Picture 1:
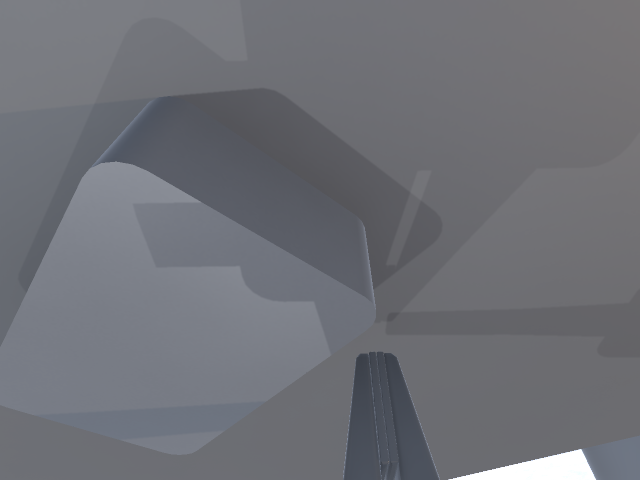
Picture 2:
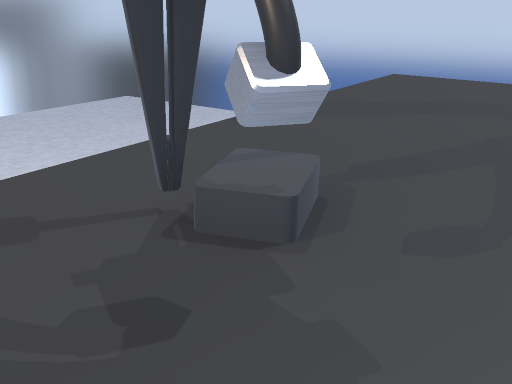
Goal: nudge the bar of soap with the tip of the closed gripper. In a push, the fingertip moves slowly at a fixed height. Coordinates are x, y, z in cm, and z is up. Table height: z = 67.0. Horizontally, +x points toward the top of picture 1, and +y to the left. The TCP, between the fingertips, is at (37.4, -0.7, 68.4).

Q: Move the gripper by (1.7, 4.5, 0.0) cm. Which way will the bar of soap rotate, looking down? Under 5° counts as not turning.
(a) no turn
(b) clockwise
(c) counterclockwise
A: a
